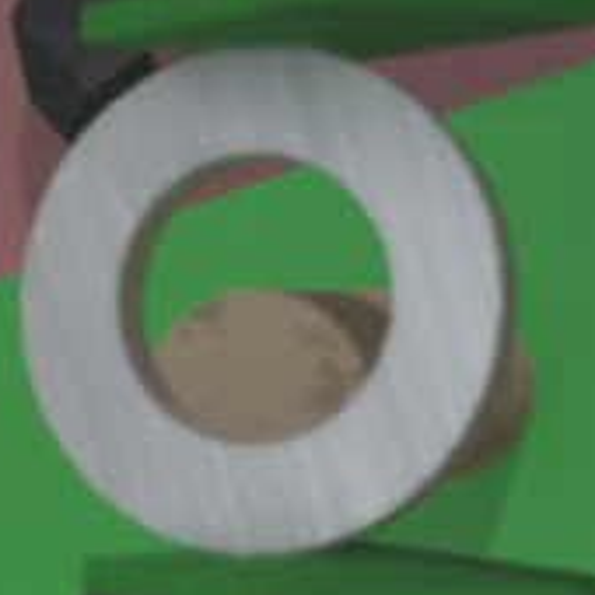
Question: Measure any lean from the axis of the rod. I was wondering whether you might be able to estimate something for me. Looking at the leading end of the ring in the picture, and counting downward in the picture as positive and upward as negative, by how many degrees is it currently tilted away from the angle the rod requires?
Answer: +4°
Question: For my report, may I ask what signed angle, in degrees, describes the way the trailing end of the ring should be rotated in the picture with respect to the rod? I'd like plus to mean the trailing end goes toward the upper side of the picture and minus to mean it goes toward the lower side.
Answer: -4°
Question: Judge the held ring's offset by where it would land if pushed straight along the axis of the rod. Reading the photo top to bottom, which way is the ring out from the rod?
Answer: Toward the top
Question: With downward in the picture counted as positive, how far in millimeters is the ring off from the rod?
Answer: -6.5 mm
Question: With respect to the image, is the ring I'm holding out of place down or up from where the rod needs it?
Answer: up
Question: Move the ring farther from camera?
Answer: Yes
